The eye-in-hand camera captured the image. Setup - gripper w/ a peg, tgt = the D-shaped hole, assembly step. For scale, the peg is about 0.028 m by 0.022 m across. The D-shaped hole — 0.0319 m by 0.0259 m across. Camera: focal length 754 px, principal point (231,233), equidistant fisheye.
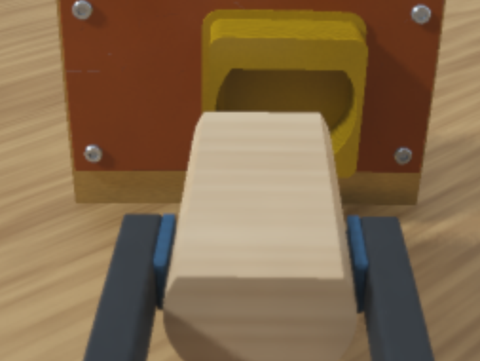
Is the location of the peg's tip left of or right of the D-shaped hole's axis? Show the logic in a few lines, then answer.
Leading end at (262,148), D-shaped hole at (286,110)
Gap along the axis ≈ 17.9 mm
Pushed straight in, it lands at (258,111)
Its miss has a component of 28.3 px left
Scale that way ≈ 4.47 px/mm
Offset = 28.3 / 4.47 = 6.3 mm
So: left

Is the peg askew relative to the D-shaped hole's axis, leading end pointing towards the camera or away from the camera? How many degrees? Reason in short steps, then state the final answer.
If it were straight, the peg would be seen about 28° from end-on
It's seen about 27° from end-on
Its tail end leans 28 - 27 = 1° towards the camera, so its leading end points away from the camera
So: 1° away

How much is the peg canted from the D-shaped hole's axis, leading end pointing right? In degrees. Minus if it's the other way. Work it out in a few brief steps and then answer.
Leading end at (262,148)
50 mm back along its center line: (260,305)
If it were straight, that would be at (277,306)
The difference has a component of 17.1 px left
At about 6.79 px/mm, that's 17.1 / 6.79 = 2.5 mm
Its tail end leans asin(2.5 / 50) = 3° that way, so its leading end points right
So: 3
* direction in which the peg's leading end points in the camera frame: [0.04, -0.56, 0.83]
